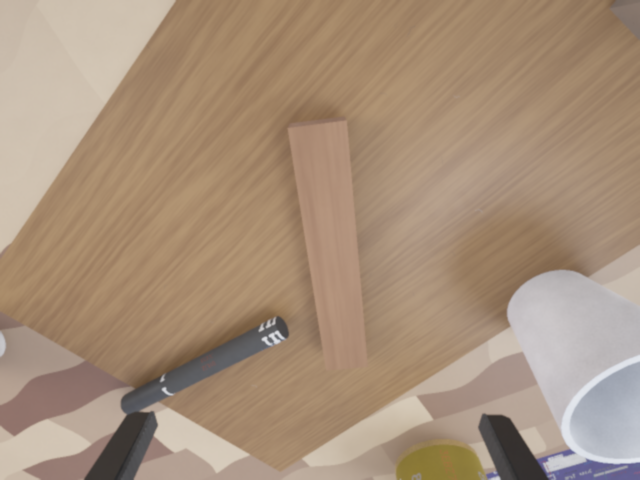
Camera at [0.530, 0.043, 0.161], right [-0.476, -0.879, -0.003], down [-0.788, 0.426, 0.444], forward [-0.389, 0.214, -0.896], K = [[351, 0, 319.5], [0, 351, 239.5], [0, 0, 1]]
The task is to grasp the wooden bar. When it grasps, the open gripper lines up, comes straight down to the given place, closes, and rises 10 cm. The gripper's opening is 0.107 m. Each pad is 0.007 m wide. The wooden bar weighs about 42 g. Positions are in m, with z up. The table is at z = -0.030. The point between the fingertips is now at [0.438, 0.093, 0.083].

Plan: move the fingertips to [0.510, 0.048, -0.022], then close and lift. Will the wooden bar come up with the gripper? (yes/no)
no

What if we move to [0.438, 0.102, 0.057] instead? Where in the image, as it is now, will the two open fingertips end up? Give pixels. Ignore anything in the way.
[166, 367] and [432, 369]

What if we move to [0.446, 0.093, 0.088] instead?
[132, 417] and [478, 420]

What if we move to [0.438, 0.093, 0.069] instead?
[172, 384] and [464, 386]

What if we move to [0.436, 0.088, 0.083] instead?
[174, 416] and [498, 418]
